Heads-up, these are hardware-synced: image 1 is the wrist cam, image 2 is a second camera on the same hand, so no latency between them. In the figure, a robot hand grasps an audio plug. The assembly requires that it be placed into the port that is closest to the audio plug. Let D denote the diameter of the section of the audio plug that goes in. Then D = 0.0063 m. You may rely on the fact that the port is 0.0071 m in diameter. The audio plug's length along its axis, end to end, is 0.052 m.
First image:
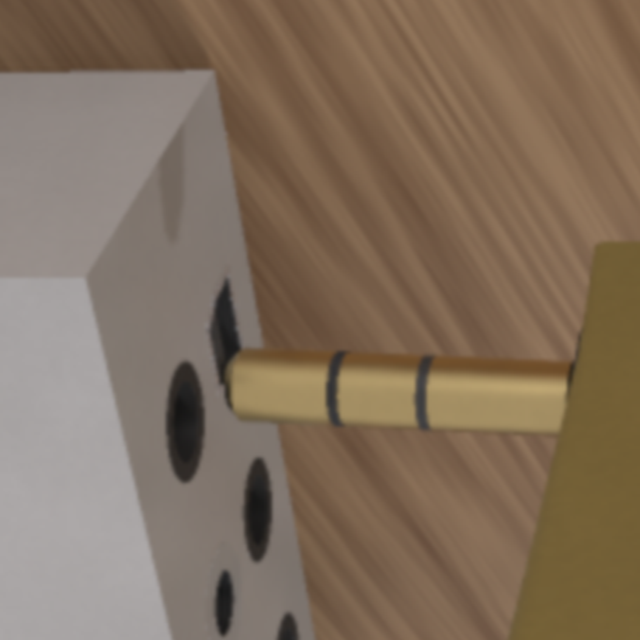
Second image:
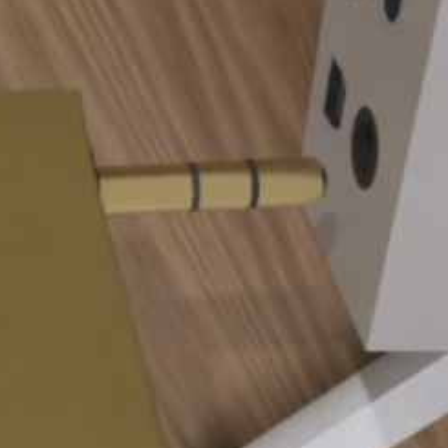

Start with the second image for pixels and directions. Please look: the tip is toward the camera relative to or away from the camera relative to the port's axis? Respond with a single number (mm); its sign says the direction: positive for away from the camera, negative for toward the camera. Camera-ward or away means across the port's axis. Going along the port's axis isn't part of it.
1.7
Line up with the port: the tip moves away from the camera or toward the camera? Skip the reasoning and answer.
Toward
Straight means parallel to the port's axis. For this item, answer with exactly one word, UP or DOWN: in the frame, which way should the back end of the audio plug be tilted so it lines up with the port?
UP
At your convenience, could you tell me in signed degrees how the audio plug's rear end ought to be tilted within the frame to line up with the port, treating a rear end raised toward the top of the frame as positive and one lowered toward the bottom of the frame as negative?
+2.3°
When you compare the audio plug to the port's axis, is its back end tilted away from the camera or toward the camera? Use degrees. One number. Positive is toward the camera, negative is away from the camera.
4.3
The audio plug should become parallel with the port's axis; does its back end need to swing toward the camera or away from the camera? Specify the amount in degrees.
Away, 4.3 deg
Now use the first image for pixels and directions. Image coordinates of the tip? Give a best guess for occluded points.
(233, 384)
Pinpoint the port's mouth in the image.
(185, 422)
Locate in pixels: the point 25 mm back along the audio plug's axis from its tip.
(523, 396)
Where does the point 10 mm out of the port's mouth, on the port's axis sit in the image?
(300, 421)
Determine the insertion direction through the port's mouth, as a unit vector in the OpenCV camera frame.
[-1.00, 0.01, 0.03]
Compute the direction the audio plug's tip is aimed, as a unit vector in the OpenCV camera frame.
[-0.99, -0.04, 0.10]
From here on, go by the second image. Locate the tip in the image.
(320, 180)
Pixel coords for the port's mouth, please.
(364, 147)
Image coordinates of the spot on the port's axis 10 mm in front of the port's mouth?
(285, 148)
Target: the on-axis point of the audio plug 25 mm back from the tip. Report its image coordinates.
(128, 190)
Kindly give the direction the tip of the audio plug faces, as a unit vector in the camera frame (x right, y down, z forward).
[1.00, -0.05, 0.05]
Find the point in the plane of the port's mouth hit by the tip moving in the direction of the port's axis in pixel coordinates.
(360, 180)
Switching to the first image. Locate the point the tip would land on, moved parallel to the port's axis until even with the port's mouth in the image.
(174, 384)
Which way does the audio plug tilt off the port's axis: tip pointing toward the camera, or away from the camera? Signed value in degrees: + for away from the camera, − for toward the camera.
3.9
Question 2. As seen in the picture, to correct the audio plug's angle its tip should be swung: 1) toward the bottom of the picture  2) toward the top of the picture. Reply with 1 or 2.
1
